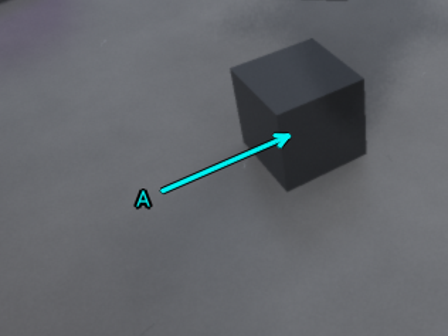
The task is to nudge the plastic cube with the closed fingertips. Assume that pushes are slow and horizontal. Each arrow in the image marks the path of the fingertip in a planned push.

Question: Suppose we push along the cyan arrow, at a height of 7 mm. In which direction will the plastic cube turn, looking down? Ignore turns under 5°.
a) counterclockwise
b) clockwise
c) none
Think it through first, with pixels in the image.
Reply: The push goes from (162, 190) to (287, 136).
In the image, it goes mostly right.
The center of mass is at (300, 112). Projected to the push's height, it's at (302, 129).
The push's line passes through the center of mass.
Pushing right, through the center of mass, slides it with almost no turn.
Answer: c
